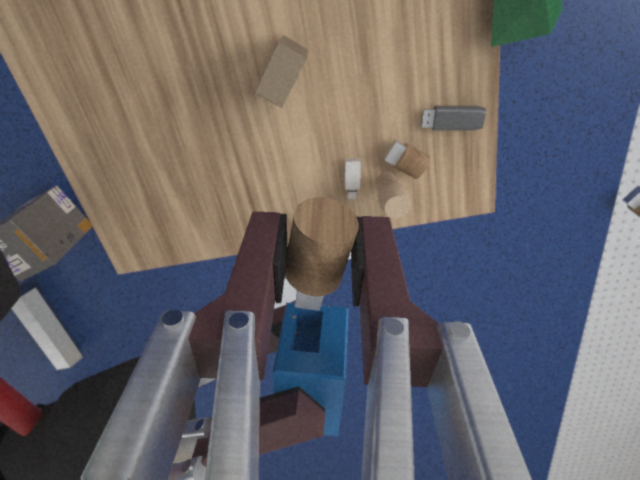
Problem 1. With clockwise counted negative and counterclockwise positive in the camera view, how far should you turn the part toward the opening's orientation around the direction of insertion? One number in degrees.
-3°

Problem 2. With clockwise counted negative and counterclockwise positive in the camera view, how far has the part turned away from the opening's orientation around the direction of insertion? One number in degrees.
+3°

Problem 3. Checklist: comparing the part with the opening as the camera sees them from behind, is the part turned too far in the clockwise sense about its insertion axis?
No

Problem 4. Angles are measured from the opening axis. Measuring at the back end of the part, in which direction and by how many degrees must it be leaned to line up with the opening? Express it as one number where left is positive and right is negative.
+9°

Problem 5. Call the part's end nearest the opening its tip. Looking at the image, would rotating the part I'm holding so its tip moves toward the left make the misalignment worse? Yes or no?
Yes
